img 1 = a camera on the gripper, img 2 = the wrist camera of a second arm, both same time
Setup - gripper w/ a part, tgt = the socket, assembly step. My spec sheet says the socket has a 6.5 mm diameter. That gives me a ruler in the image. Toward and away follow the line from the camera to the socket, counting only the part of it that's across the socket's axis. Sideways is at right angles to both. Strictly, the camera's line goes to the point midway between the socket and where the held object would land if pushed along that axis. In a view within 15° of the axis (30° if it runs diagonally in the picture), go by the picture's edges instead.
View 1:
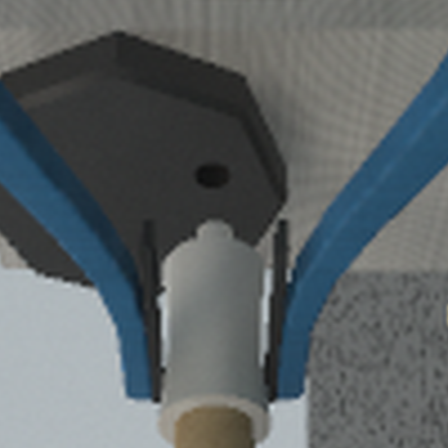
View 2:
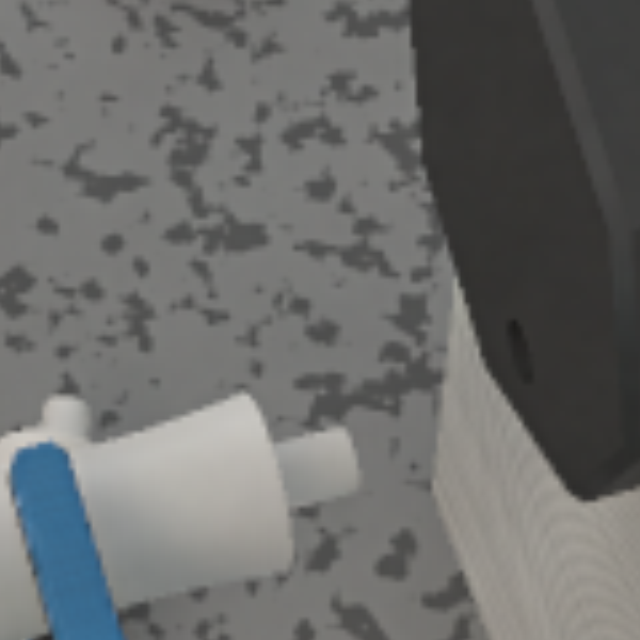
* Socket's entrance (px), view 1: (212, 175)
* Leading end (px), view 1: (214, 233)
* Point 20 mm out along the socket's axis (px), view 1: (212, 259)
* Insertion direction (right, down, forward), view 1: [0.00, -0.84, 0.54]
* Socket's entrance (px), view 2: (520, 351)
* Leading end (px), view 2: (349, 458)
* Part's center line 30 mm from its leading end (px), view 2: (40, 544)
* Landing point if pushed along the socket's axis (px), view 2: (542, 404)
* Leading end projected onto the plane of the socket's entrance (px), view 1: (214, 150)

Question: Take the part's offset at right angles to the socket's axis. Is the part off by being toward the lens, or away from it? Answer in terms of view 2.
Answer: Toward the lens, 2.8 mm.

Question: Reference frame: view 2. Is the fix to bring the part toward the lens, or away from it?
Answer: Away from the lens, 2.8 mm.

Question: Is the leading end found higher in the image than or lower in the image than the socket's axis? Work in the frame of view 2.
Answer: Lower

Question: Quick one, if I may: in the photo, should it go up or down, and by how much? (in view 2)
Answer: Up, 5.3 mm

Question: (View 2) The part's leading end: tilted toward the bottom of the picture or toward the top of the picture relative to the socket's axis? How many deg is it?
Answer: 0°

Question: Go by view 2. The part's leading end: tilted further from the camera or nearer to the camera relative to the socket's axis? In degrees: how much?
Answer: 0°
